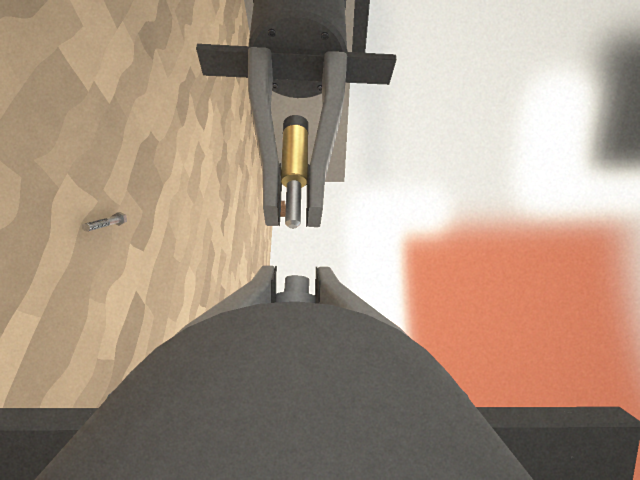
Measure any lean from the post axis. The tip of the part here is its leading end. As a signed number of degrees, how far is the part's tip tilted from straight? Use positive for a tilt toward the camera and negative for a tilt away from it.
+5°
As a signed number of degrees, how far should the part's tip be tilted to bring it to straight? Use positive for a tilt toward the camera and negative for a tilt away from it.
-5°
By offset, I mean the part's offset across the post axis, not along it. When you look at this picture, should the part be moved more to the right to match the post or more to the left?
left
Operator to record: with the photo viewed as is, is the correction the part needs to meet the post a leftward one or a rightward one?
Leftward
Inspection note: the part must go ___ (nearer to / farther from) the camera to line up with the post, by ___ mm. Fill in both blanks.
Nearer to, 4.9 mm
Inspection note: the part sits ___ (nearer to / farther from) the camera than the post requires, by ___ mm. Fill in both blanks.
Farther from, 4.9 mm
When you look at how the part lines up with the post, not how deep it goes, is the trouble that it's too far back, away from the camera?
Yes
